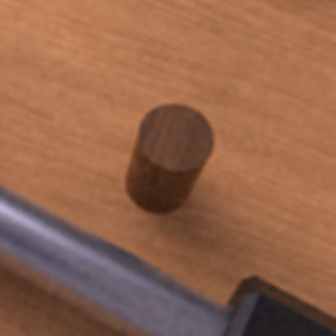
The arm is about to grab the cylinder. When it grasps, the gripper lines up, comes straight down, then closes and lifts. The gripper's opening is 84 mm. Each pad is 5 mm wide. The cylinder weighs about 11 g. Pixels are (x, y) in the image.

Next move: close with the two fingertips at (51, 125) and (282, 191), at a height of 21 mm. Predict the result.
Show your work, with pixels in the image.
Way in: clear.
The fingers overlap it by 18 mm from their tips.
Width at the pads: 24 mm
Once gripped, the pads press on it head-on.
Weight: about 11 g
Center of mass: (166, 161), 1 mm horizontally from the middle of where it's gripped
The pads can hold that.
Answer: It's held firmly, and lifts cleanly.
